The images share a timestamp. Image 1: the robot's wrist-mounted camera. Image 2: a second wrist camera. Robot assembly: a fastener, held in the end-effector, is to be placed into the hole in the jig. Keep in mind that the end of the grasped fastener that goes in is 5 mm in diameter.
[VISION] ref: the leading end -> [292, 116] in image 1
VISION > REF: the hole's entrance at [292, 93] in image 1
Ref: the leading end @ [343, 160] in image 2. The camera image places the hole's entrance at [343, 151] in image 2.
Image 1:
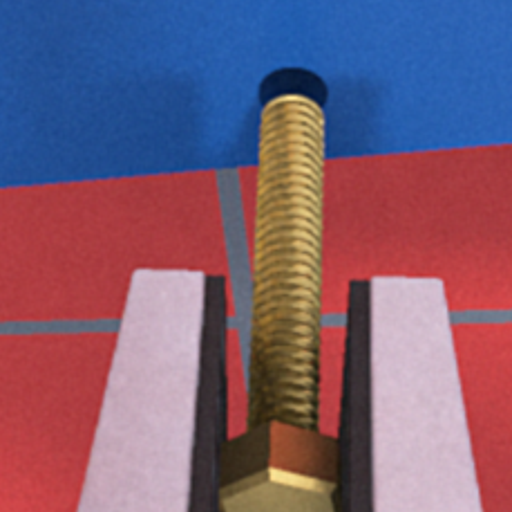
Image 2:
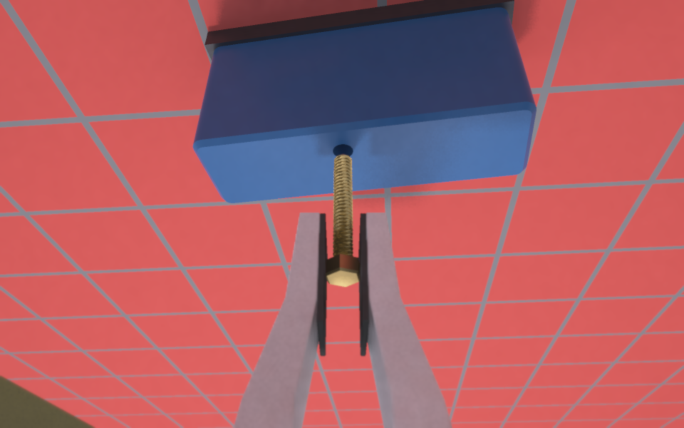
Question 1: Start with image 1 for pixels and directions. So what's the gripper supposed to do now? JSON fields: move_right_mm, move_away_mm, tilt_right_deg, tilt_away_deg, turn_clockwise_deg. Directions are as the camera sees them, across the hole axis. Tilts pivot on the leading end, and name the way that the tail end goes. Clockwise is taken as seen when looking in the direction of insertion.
{"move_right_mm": 0.0, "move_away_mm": 0.3, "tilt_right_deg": 0, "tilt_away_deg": 0, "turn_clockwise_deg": 0}
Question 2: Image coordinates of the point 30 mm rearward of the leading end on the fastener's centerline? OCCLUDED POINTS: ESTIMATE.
[282, 433]
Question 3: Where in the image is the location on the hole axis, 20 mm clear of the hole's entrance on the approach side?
[287, 286]
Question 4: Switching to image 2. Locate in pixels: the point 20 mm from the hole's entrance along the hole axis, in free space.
[342, 210]
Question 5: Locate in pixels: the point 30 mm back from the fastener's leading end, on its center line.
[343, 255]
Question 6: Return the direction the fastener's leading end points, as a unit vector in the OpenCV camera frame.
[0.00, -0.81, 0.59]
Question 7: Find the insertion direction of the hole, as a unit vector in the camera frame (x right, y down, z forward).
[0.00, -0.81, 0.58]
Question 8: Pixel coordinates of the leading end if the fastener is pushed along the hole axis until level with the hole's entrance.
[343, 151]
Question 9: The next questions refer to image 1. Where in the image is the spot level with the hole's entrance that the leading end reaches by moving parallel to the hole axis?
[293, 90]
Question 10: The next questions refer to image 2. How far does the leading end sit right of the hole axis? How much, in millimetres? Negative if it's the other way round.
0.0
